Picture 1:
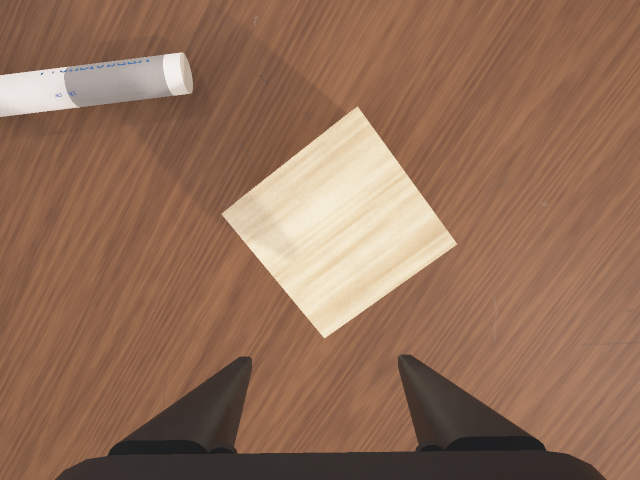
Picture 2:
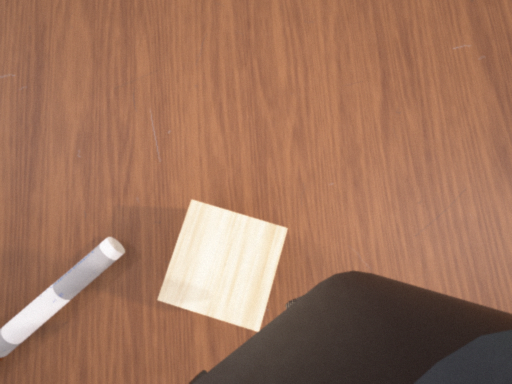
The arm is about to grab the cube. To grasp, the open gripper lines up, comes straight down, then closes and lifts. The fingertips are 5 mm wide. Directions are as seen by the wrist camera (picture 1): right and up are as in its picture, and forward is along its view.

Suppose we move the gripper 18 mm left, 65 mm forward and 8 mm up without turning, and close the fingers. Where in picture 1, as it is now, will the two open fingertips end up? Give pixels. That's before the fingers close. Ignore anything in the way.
(230, 302) and (328, 301)

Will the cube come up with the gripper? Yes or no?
No
